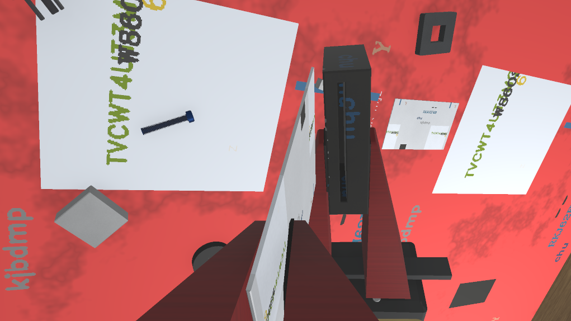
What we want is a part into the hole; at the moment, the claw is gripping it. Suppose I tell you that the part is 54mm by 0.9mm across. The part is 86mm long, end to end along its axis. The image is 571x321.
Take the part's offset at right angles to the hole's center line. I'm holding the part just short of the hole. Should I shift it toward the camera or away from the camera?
I should shift it away from the camera.
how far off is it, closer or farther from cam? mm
closer, 10.8 mm
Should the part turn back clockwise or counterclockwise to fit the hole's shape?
counterclockwise
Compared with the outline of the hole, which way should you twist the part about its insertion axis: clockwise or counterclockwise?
Twist it counterclockwise.
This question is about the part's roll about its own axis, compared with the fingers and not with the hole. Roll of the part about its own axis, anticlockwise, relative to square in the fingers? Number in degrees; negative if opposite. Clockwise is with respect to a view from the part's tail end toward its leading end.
+1.1
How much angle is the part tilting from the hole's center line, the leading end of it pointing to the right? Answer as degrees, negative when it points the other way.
+4.9
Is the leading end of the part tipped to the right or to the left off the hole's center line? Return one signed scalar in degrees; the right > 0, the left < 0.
+4.9
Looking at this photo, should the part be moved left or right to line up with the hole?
It should be moved right.
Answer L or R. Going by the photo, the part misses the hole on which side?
L
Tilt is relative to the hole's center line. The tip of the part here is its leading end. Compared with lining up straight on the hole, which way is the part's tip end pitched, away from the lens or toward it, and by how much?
Toward the lens, 8.7°
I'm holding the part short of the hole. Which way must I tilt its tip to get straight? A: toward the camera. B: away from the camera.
B
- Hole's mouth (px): (342, 147)
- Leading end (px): (313, 131)
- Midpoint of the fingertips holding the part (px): (281, 239)
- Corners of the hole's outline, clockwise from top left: (337, 82), (344, 82), (346, 202), (340, 202)
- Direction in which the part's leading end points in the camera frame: [0.17, -0.63, 0.76]
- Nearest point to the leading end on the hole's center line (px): (342, 156)
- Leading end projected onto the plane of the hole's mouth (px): (314, 124)
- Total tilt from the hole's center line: 10.0 degrees
